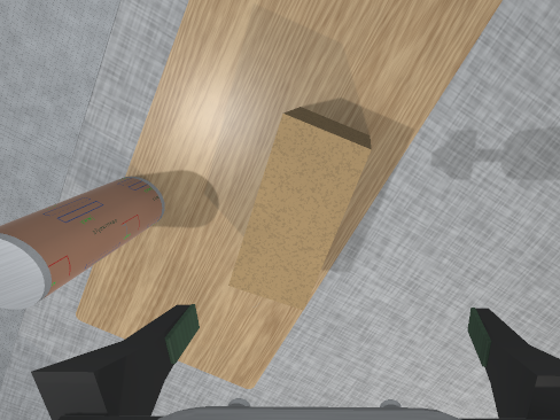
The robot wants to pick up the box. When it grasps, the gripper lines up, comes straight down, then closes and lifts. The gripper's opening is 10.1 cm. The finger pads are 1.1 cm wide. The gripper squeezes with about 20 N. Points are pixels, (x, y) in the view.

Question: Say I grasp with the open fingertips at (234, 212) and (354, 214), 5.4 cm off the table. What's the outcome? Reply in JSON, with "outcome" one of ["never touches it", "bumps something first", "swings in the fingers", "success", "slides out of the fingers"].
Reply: {"outcome": "success"}
